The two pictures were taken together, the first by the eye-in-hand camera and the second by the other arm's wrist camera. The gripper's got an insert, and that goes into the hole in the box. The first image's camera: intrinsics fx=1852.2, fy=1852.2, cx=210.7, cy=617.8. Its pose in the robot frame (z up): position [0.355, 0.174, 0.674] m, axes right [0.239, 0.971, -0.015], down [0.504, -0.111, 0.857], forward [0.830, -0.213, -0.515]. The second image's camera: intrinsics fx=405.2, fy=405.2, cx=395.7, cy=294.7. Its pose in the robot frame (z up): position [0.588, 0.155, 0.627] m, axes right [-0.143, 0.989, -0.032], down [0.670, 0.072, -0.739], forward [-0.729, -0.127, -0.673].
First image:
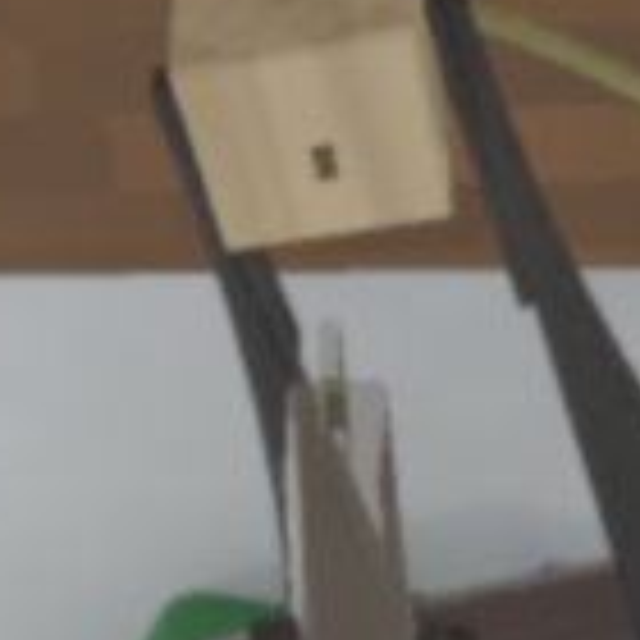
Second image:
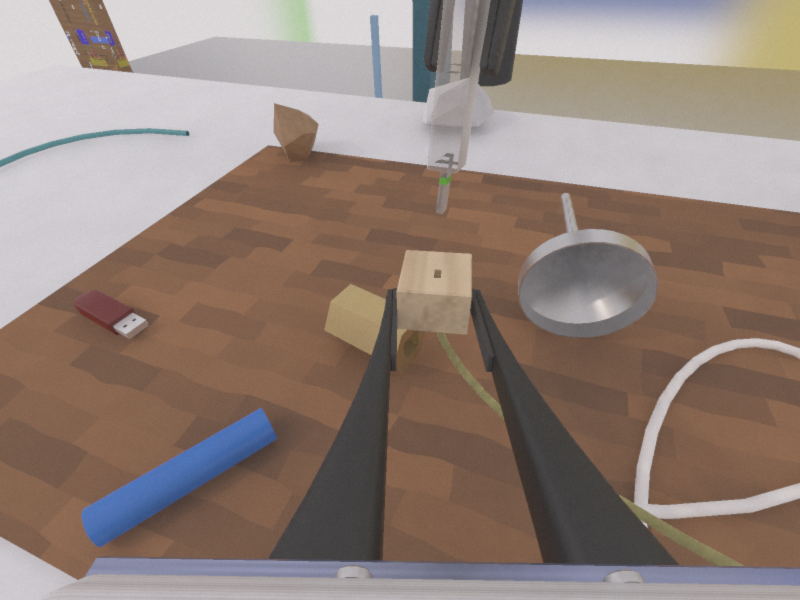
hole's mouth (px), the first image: (325, 163)
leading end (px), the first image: (327, 335)
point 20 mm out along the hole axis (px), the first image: (326, 314)
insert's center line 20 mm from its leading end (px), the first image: (340, 490)
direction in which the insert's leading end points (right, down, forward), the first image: [-0.01, -0.75, 0.66]
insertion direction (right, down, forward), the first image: [0.03, -0.83, 0.56]
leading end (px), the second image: (441, 211)
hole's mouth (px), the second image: (437, 273)
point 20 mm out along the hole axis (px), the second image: (440, 218)
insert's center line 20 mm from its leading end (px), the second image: (450, 139)
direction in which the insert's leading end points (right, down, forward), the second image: [-0.06, 0.84, 0.54]
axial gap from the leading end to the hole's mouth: 22.5 mm
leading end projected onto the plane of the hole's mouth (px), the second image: (438, 273)
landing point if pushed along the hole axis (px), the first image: (326, 162)

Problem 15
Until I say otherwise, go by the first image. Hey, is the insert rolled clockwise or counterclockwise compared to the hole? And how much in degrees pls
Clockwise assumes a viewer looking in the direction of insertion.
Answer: Unclear from this view: somewhere between 32° clockwise and 3° clockwise. A closer look or another angle would help.

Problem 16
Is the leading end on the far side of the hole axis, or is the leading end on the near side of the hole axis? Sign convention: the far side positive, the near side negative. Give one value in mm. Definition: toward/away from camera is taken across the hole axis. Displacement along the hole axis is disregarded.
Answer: 0.0

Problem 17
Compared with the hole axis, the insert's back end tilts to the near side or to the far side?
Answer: near side

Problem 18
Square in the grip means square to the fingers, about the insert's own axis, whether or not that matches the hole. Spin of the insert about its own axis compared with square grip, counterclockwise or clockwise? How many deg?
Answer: Hard to tell from this view: somewhere between 16° clockwise and 13° counterclockwise. A closer look or another angle would help.

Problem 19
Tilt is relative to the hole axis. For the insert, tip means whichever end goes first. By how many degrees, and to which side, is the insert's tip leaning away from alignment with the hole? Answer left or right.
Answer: 3 degrees, left
